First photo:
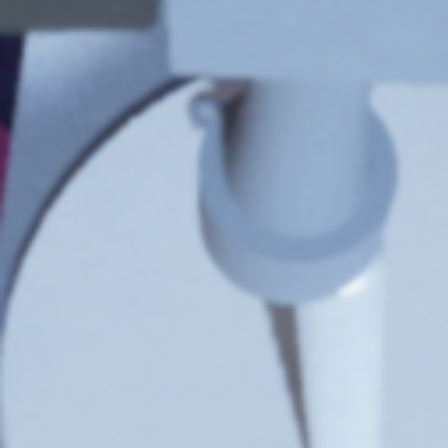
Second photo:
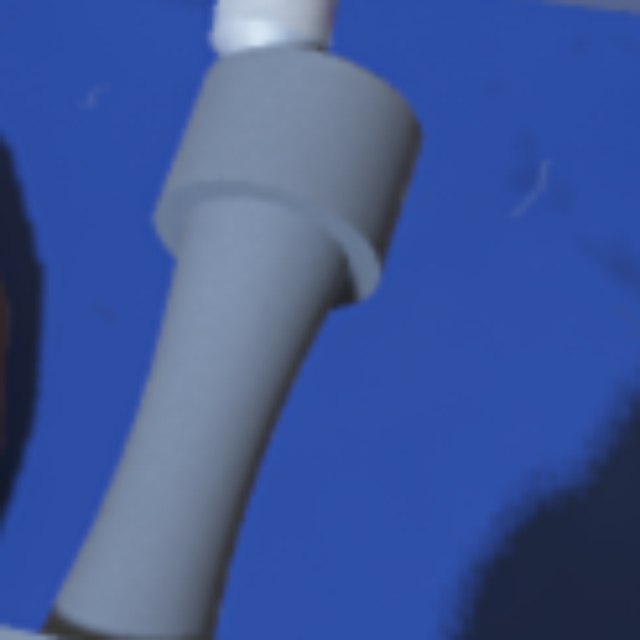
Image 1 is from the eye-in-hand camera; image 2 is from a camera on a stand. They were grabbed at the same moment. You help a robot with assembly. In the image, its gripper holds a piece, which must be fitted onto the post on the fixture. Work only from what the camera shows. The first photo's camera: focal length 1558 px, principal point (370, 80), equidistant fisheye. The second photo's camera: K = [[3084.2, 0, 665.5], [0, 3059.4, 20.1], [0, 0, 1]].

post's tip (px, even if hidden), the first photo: (337, 242)
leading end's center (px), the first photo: (291, 217)
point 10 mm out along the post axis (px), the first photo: (334, 182)
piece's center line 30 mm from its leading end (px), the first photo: (312, 60)
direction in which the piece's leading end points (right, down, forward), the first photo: [-0.09, 0.42, 0.90]
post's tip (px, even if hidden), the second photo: (264, 68)
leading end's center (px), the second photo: (314, 110)
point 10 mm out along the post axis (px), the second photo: (236, 201)
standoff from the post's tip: 2 mm
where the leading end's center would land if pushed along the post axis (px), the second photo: (320, 83)
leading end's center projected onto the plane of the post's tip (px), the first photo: (292, 229)

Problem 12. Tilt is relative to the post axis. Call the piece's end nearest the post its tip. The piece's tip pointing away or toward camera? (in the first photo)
away

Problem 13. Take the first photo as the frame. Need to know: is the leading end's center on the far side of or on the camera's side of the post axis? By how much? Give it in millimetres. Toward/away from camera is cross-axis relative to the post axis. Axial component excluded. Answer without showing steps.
far side, 2 mm

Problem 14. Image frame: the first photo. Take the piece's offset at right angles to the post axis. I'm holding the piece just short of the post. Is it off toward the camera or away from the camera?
It's off away from the camera.

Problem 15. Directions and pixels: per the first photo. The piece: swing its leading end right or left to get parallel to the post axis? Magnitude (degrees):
right, 5°

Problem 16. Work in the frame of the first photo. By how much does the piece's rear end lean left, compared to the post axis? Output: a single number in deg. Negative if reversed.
-5

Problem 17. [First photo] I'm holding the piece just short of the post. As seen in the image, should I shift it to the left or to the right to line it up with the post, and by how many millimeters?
To the right, 4 mm
